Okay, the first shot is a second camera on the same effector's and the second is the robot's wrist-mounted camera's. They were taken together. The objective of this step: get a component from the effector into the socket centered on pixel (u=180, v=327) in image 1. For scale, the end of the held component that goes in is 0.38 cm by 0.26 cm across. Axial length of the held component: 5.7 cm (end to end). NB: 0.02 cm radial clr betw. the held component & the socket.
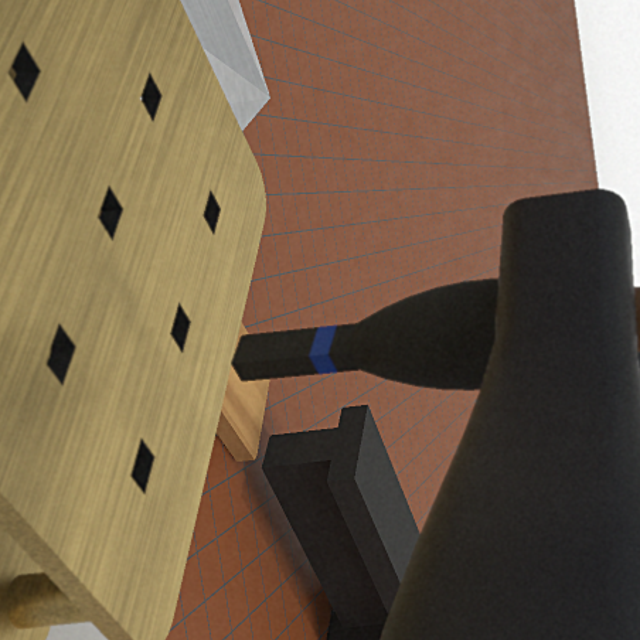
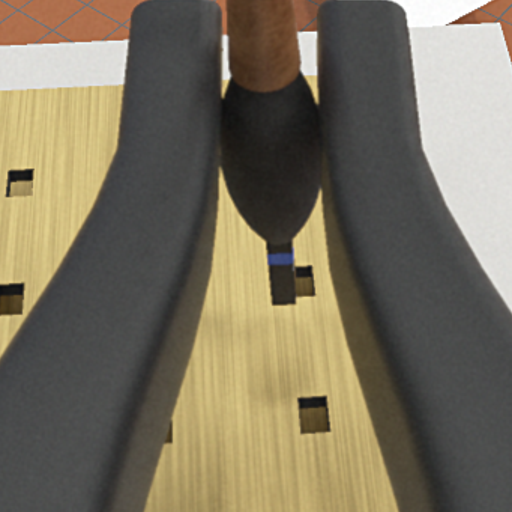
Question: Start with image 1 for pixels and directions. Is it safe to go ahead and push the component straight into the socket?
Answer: Not yet. Swing the component's rear end 5 deg away from the camera, pivoting on its tip. Roll it 4 deg counterclockwise, as seen from its rear end. Shift the component 4 mm up in the image and 7 mm away from the camera. Then slide it straight in.
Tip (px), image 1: [240, 358]
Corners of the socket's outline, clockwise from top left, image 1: [179, 302], [190, 322], [182, 352], [170, 333]
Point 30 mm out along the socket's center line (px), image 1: [465, 292]
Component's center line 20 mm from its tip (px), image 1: [437, 338]
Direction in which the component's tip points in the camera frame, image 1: [-0.98, 0.10, 0.17]
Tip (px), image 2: [283, 290]
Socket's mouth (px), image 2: [300, 281]
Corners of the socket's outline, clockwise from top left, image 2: [285, 267], [311, 265], [315, 295], [288, 297]
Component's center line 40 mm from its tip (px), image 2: [262, 36]
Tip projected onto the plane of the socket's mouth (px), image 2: [283, 337]
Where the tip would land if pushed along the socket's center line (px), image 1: [154, 368]
